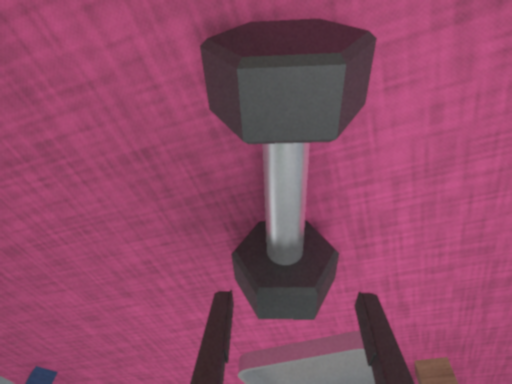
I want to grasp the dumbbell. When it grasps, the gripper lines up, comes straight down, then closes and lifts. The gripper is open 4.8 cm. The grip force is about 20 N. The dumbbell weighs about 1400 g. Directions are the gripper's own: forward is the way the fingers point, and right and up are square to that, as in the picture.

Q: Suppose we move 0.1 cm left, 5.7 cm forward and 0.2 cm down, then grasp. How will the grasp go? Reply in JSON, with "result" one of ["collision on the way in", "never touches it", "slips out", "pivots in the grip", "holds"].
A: {"result": "never touches it"}
